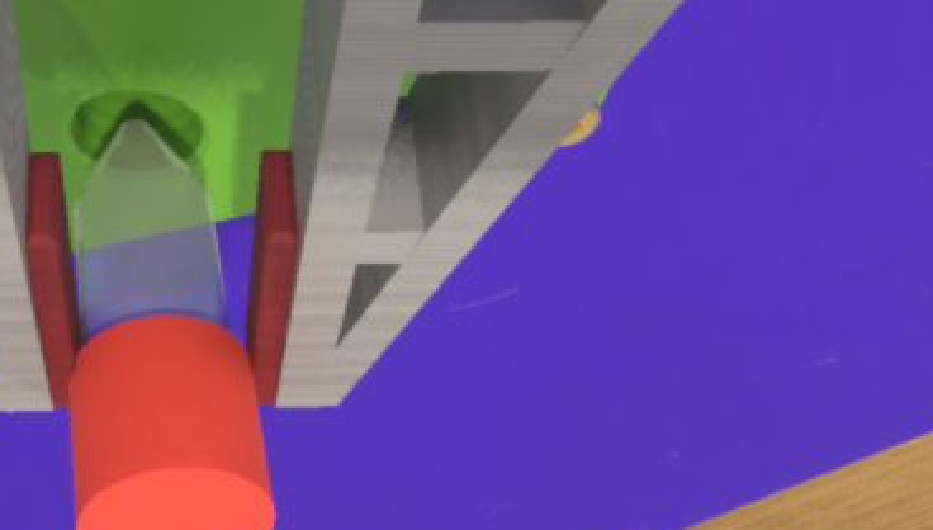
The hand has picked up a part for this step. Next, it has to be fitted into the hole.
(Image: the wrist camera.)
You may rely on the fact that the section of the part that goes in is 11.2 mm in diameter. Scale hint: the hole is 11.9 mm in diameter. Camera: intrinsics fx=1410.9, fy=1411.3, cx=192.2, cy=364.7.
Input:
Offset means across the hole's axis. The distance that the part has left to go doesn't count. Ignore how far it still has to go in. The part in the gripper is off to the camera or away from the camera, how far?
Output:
To the camera, 3.2 mm.
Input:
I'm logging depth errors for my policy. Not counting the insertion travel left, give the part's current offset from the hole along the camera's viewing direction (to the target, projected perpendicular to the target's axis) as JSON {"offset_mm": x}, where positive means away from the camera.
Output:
{"offset_mm": -3.2}
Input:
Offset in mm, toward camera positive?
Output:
3.2 mm
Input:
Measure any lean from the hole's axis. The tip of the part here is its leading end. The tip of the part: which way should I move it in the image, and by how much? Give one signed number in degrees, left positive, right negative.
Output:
-6°
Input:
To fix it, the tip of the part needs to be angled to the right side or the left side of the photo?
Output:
It needs to be angled to the right side.
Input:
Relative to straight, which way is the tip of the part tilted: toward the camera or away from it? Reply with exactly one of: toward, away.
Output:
away
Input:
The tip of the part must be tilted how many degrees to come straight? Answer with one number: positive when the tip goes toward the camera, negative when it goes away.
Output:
+13°
